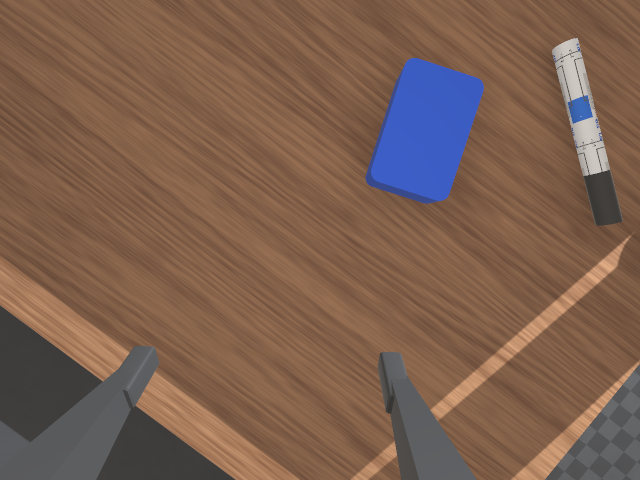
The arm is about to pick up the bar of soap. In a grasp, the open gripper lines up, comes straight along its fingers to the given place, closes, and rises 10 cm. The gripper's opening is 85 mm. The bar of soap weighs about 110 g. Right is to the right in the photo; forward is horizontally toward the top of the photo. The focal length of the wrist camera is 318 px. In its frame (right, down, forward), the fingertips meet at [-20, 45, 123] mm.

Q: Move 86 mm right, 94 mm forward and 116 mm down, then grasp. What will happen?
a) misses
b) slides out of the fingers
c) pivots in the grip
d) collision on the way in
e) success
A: e

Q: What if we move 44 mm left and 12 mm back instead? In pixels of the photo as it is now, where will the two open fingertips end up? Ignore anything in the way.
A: [45, 385] and [265, 390]

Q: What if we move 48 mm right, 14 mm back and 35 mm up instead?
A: [270, 455] and [575, 462]
